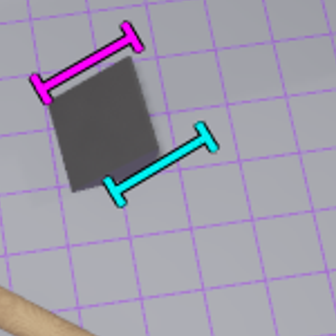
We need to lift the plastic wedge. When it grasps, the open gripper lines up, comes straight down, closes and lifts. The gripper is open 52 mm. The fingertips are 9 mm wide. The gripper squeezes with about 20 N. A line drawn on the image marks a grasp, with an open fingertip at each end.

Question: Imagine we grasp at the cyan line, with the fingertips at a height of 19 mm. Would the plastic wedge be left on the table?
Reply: Yes
